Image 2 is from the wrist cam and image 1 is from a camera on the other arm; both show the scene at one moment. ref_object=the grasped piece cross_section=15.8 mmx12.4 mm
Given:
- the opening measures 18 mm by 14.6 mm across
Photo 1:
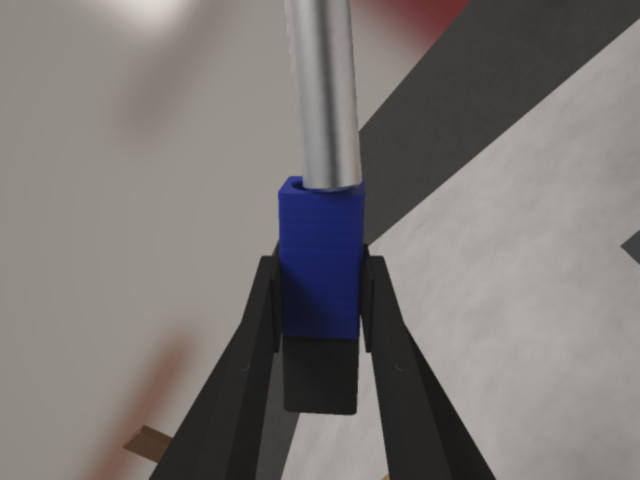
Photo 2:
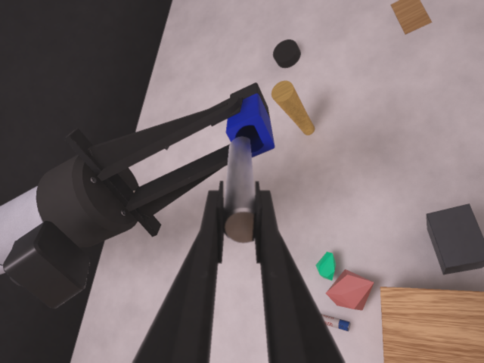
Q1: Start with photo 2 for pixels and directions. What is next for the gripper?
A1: Swing the grasped piece's tail end 7° away from the camera, pivoting on its leading end. Roll it 28° counterclockwise, as seen from its tail end. Move the grasped piece 5.3 mm right and 5.5 mm towards the camera. Then push it straight in.
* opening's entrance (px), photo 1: (324, 184)
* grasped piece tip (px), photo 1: (332, 187)
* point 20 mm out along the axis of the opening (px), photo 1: (324, 111)
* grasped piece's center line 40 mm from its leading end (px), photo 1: (319, 25)
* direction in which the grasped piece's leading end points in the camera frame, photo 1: [0.09, 0.96, 0.27]
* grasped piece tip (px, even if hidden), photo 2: (242, 148)
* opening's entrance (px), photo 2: (250, 139)
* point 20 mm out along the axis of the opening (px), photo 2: (251, 154)
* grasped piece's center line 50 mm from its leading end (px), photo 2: (242, 183)
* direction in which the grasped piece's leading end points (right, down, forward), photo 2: [-0.01, -0.42, 0.91]
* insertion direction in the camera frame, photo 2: [0.00, -0.52, 0.85]
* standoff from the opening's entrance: 1.0 mm
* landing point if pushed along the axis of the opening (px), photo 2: (242, 147)
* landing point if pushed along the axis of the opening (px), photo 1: (332, 190)
